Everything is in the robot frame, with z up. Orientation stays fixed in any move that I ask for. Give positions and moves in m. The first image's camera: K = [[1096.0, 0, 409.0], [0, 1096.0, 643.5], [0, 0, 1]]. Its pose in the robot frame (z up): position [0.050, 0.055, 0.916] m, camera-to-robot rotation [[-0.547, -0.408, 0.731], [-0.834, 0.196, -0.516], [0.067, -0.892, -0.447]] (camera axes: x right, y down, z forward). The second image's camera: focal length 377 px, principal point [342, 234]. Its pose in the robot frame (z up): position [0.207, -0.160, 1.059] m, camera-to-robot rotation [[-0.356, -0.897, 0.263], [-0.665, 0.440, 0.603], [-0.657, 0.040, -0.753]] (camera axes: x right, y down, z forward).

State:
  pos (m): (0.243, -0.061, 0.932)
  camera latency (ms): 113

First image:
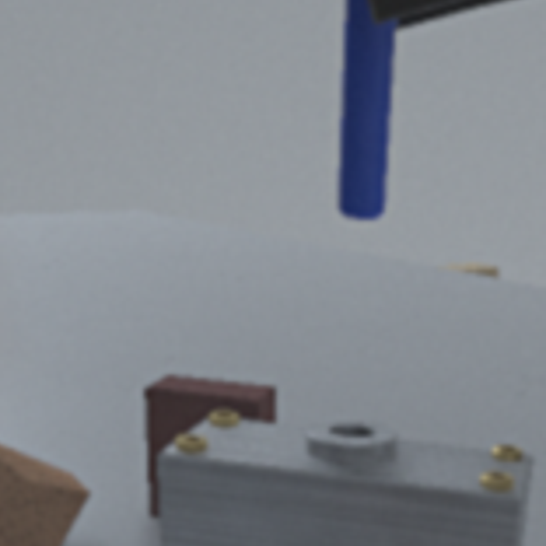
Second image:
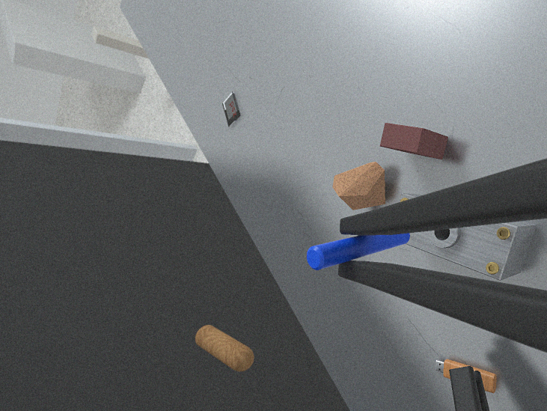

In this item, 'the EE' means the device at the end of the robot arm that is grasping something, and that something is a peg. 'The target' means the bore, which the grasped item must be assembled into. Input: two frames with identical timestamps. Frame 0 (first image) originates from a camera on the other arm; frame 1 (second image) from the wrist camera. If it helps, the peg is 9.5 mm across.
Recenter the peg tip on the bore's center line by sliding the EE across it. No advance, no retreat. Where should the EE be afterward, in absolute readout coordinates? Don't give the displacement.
(0.243, -0.061, 0.932)
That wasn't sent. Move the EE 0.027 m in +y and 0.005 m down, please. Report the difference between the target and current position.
(0.000, 0.027, -0.005)
